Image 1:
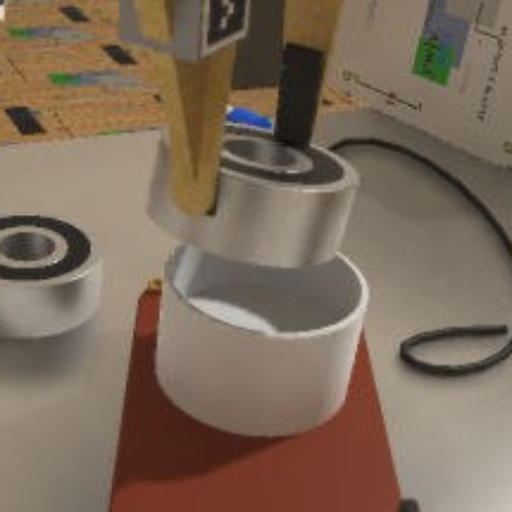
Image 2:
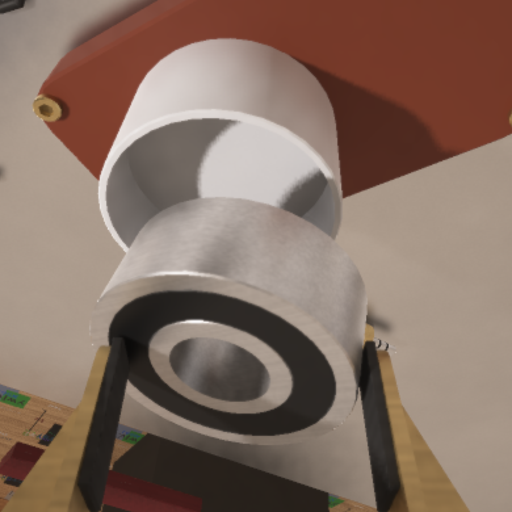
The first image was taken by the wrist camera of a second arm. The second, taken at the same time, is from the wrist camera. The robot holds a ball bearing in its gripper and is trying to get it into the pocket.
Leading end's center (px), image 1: (241, 223)
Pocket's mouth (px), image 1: (266, 276)
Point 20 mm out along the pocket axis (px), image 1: (277, 205)
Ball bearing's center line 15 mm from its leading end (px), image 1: (256, 163)
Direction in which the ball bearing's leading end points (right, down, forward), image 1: [-0.20, 0.90, 0.39]
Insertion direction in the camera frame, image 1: [-0.08, 0.85, 0.52]
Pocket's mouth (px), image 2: (220, 215)
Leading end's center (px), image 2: (245, 292)
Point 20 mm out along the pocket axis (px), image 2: (208, 290)
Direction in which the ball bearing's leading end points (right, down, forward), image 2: [0.21, -0.61, 0.77]
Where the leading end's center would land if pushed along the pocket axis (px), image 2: (251, 235)
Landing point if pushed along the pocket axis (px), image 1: (234, 279)

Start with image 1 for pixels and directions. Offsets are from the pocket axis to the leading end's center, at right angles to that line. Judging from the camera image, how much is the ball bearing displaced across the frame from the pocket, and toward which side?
7.6 mm toward the left

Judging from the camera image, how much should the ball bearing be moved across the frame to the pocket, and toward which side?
7.6 mm toward the right

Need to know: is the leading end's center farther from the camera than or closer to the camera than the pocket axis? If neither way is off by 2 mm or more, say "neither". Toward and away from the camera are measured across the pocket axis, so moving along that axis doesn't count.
Closer

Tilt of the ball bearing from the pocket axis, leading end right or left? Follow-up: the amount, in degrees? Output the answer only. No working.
Left, 6°

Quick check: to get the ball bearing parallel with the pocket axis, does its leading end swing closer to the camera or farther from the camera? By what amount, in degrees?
Farther, 9°

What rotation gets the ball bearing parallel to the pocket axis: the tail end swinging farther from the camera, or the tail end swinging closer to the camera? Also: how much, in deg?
Closer, 9°
